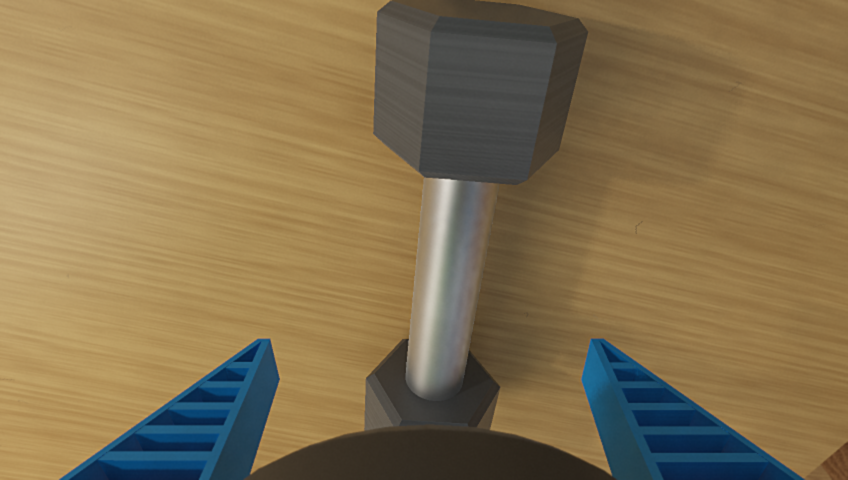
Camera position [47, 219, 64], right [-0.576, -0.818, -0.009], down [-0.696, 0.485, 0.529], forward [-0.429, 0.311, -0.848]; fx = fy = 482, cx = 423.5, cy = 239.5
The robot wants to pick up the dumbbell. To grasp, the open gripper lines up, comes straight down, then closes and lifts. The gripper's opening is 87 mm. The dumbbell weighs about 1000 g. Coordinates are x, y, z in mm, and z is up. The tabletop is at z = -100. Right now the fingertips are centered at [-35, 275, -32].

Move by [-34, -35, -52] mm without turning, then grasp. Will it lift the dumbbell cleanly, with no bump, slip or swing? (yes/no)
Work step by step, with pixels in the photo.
Open fingertips: [442, 274] and [672, 273]
Their height above the table: 16 mm
Way in: a finger hits the dumbbell at [443, 327].
Answer: no

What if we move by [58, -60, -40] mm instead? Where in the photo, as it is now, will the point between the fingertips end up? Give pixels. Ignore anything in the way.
[492, 18]

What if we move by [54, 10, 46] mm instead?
[183, 396]

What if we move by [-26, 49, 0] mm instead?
[354, 465]

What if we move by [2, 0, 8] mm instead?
[425, 375]

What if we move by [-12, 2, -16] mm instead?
[445, 346]

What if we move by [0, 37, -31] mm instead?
[344, 337]

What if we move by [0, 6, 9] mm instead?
[411, 392]
